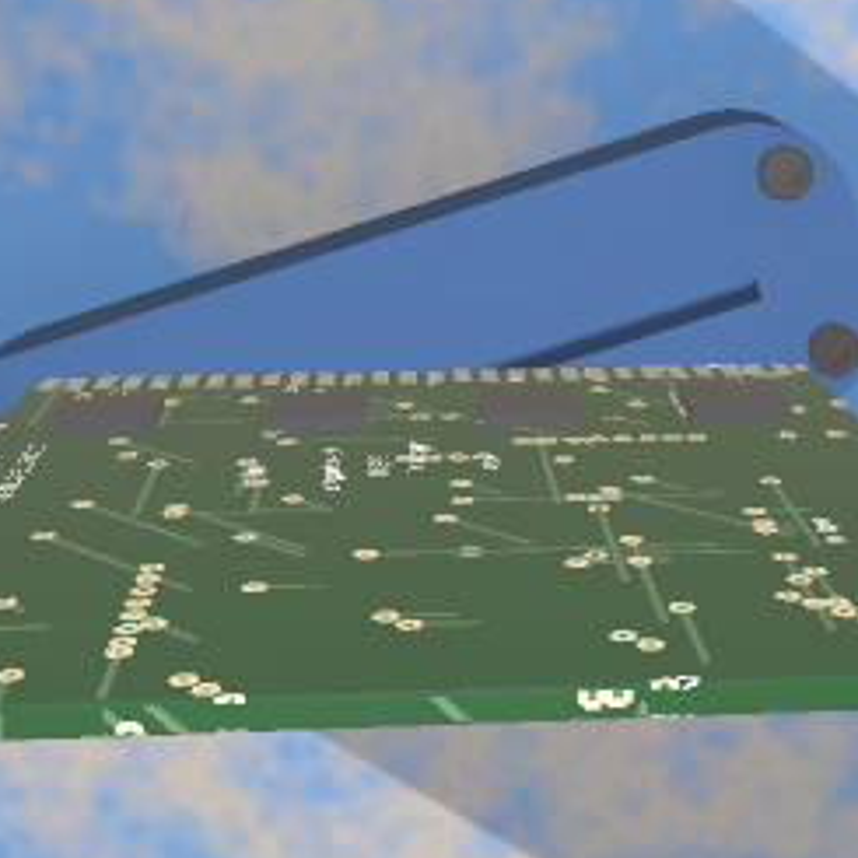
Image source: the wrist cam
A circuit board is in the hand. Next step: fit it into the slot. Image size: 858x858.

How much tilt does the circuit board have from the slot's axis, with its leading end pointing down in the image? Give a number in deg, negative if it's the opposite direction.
+1
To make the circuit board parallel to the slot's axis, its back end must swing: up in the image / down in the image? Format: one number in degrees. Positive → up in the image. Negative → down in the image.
-1
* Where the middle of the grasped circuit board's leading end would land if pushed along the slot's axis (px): (433, 309)
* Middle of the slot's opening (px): (454, 386)
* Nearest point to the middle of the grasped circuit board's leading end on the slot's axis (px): (452, 471)
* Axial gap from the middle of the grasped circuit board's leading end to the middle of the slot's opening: 24.8 mm
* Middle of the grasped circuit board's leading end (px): (426, 380)
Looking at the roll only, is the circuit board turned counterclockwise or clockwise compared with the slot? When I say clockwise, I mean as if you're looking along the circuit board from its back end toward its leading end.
Clockwise
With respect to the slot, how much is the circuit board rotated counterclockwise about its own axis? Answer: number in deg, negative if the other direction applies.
-18
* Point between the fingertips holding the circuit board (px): (445, 512)
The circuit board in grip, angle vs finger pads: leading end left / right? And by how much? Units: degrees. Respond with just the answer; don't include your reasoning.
5° left
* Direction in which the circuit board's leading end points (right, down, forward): [-0.08, -0.22, 0.97]
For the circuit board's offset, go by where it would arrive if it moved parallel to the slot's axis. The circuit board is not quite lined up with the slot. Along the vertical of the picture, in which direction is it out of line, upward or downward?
Upward
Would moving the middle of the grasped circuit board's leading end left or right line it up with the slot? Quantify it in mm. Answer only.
1.9 mm right
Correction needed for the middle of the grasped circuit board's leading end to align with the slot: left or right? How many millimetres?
1.9 mm right
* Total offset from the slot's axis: 7.4 mm
